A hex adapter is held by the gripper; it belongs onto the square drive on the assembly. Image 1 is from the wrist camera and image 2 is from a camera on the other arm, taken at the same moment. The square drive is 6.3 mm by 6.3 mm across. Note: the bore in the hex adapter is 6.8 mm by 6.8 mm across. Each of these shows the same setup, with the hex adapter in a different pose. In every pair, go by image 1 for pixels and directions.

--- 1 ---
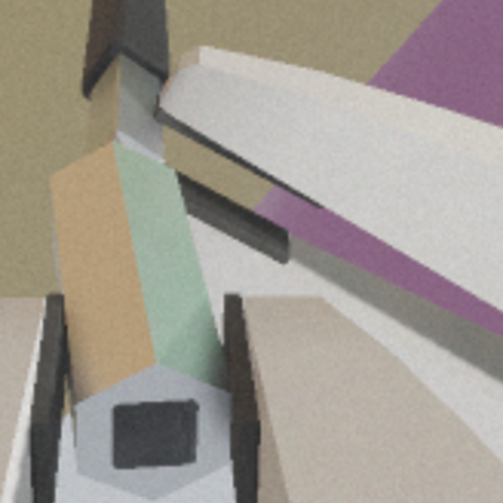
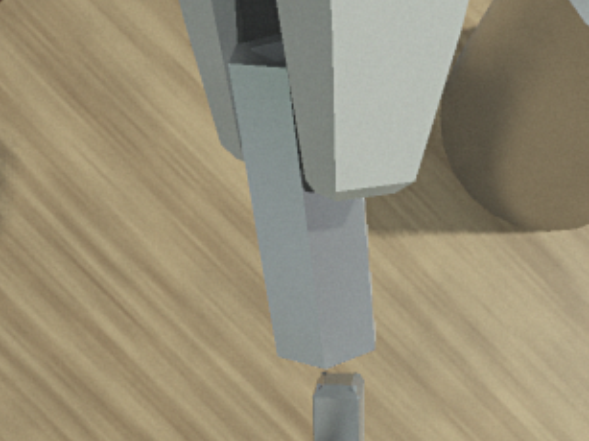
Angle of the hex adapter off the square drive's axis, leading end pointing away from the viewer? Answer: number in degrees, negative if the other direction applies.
-9
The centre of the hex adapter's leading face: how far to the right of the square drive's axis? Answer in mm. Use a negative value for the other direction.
-1.0
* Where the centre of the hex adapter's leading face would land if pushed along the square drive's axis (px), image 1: [113, 182]
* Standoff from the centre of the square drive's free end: 5.3 mm

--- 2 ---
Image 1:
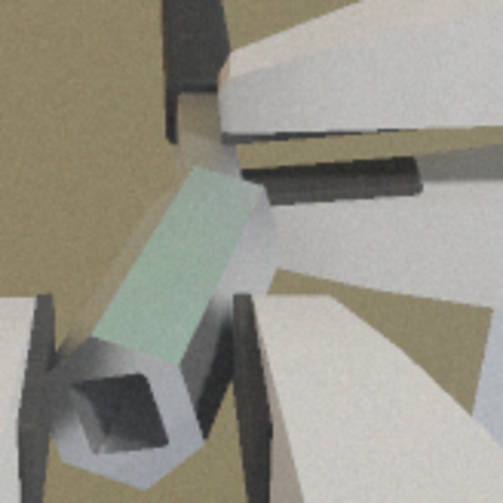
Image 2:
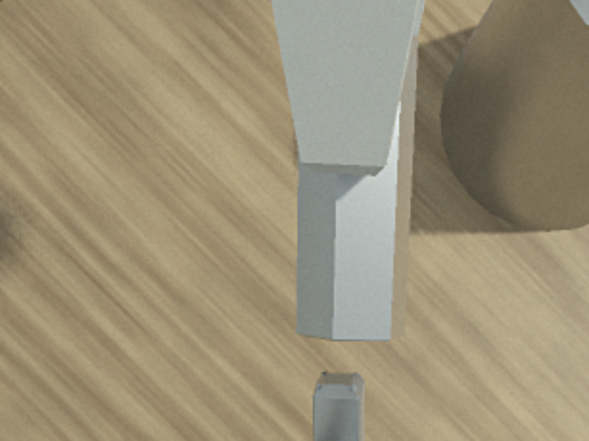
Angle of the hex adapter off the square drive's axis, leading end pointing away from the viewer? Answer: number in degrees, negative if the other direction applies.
+2
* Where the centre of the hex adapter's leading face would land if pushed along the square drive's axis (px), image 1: [213, 203]
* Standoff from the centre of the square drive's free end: 6.1 mm

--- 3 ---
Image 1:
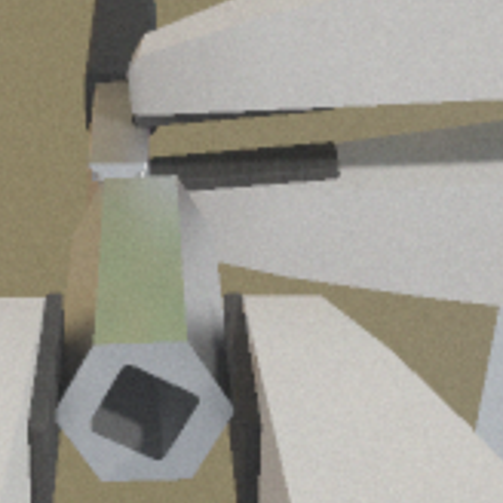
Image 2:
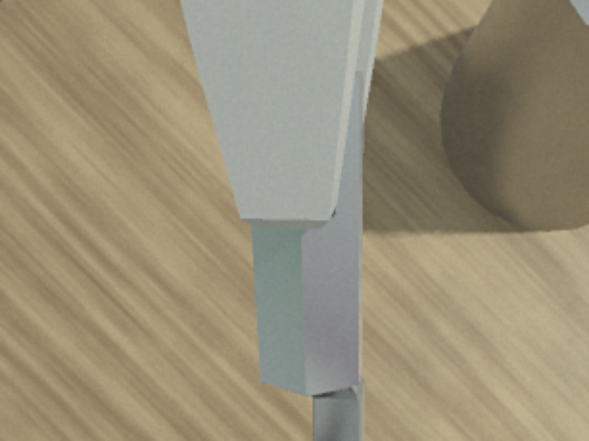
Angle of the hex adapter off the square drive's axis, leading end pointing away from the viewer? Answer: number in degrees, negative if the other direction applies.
0
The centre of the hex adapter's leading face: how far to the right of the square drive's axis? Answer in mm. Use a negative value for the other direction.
+2.6
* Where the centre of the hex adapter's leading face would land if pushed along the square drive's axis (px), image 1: [142, 226]
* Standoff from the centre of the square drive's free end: 1.7 mm

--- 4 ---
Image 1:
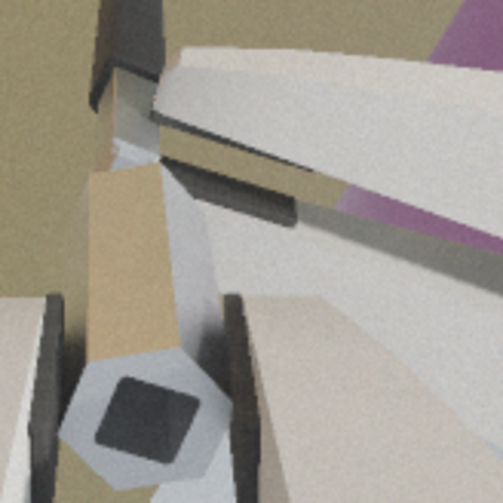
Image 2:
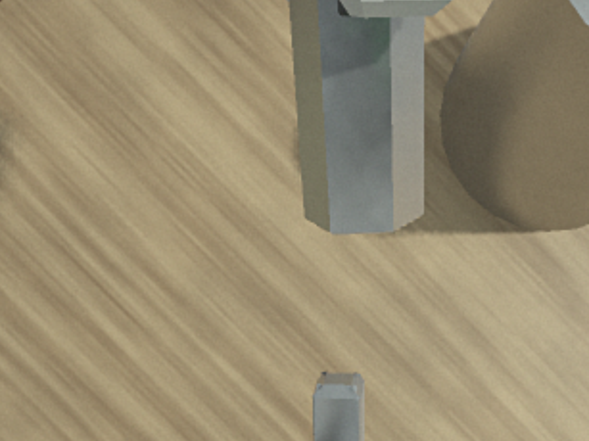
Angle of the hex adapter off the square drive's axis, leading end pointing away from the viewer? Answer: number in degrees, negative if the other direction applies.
-3
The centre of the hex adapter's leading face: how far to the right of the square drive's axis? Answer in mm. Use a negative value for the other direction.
+1.1
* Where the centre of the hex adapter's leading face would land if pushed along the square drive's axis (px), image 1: [135, 150]
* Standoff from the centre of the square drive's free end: 21.0 mm

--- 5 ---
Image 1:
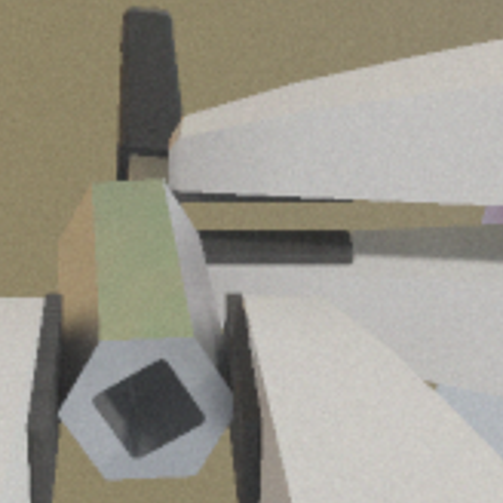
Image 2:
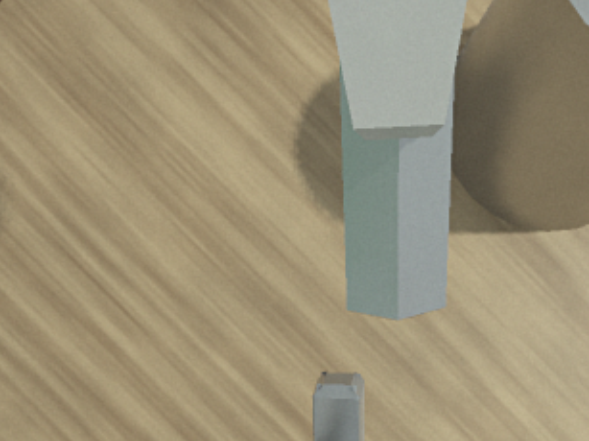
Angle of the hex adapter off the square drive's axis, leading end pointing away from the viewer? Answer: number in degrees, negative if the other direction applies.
-1
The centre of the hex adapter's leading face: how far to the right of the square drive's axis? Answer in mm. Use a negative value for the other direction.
-2.7
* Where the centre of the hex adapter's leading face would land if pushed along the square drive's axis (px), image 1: [129, 204]
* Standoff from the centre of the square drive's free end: 9.8 mm

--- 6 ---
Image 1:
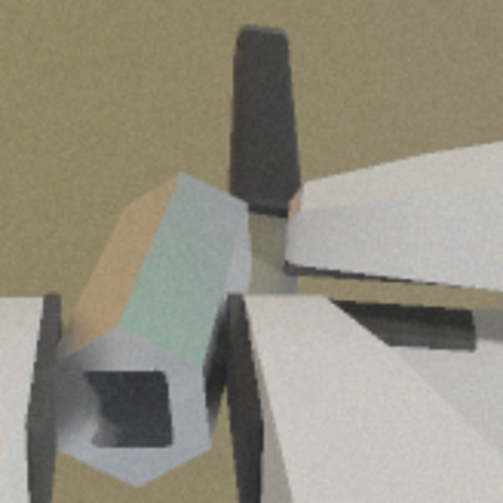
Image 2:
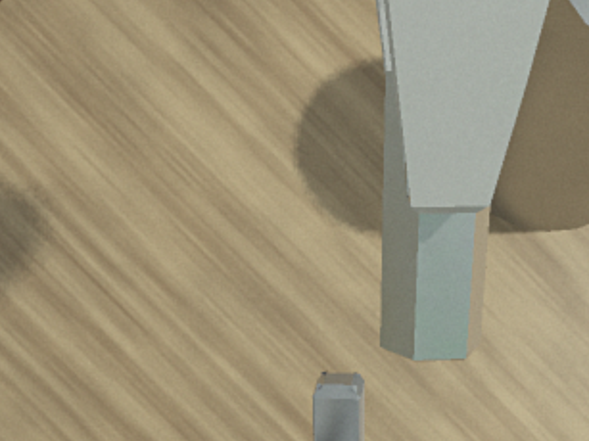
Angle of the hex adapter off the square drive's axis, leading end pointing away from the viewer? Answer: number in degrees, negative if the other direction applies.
+1
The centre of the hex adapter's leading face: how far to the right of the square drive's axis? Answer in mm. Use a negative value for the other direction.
-8.4
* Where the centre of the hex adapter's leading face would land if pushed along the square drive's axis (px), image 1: [189, 234]
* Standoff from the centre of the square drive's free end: 0.8 mm
